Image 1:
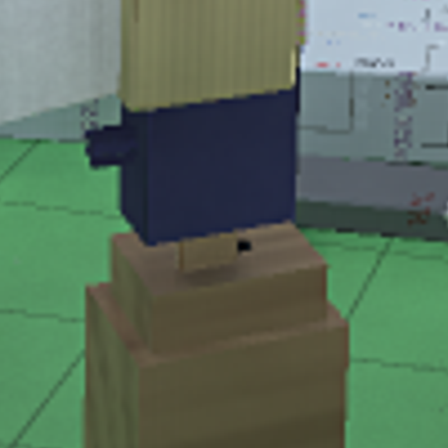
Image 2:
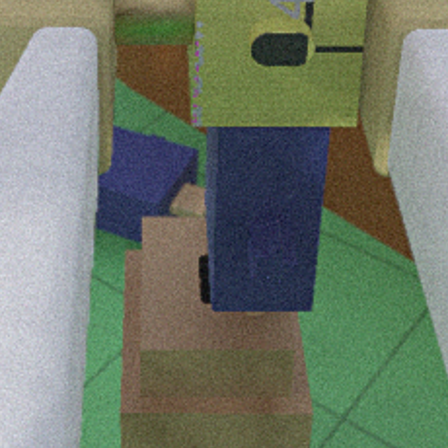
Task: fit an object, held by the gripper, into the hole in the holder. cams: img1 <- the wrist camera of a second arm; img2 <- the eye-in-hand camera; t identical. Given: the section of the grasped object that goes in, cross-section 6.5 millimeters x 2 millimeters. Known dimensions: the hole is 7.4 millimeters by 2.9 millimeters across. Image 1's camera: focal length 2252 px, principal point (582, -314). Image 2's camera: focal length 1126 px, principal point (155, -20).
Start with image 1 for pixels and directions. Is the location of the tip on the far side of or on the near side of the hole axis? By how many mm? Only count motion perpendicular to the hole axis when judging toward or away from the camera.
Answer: 5 mm to the near side

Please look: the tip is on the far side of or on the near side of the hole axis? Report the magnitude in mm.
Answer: 5 mm to the near side

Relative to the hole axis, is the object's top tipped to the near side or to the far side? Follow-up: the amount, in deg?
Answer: 0°

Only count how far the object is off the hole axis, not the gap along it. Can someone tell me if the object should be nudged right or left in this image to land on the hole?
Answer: It should be nudged right.

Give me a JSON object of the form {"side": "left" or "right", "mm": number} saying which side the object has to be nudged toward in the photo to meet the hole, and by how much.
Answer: {"side": "right", "mm": 1}

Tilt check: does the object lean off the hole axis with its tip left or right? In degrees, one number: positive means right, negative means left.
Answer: 0

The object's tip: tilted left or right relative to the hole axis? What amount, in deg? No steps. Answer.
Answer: 0°
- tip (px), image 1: (205, 263)
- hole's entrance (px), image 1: (218, 249)
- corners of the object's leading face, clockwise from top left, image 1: (173, 264), (230, 254), (237, 262), (179, 272)
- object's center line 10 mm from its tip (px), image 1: (207, 176)
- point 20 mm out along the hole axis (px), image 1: (223, 77)
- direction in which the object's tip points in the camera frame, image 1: [-0.06, 0.98, 0.21]
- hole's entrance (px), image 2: (213, 278)
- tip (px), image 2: (252, 293)
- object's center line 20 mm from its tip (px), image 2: (262, 134)
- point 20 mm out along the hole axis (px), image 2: (219, 122)
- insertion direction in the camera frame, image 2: [-0.01, 0.88, 0.47]
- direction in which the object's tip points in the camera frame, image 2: [-0.01, 0.88, 0.47]
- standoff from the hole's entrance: 1 mm
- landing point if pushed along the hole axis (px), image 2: (252, 298)
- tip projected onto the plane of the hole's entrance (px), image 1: (205, 269)

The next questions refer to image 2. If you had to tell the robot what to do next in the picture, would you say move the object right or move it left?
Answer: I'd say move it left.
